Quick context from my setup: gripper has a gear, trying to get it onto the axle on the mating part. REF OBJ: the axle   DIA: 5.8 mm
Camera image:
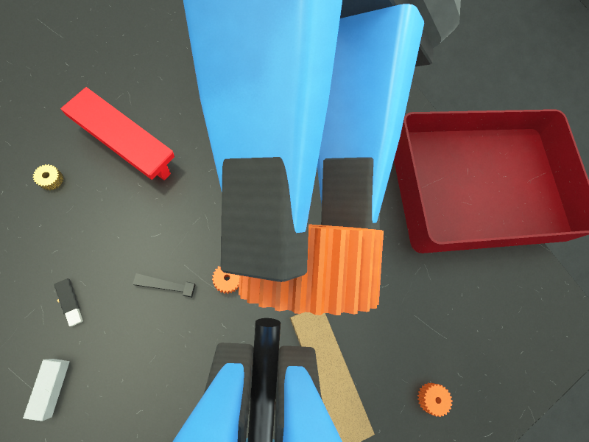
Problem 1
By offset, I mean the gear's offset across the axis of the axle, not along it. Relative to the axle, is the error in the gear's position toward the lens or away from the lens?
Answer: Toward the lens
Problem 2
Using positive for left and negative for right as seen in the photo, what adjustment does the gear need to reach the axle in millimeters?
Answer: +8.4 mm
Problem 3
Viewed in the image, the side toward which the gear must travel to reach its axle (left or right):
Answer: Left
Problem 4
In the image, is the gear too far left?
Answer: No
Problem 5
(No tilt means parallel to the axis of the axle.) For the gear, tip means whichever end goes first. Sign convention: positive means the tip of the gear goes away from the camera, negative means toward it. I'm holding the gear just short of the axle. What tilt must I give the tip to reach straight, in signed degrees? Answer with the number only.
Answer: 4
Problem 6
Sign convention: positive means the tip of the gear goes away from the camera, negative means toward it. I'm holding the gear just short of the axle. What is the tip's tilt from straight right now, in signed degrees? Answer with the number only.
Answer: -4
